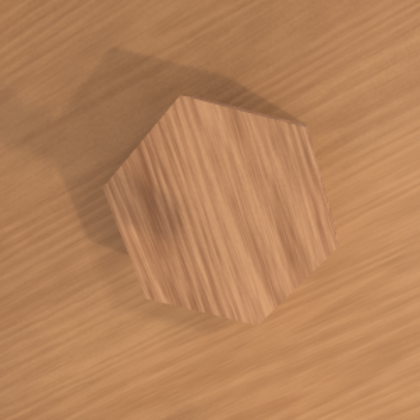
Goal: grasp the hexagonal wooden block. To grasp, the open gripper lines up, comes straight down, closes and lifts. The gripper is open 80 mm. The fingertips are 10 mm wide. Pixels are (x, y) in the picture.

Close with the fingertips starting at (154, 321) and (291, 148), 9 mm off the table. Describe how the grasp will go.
A finger hits the hexagonal wooden block on the way in.
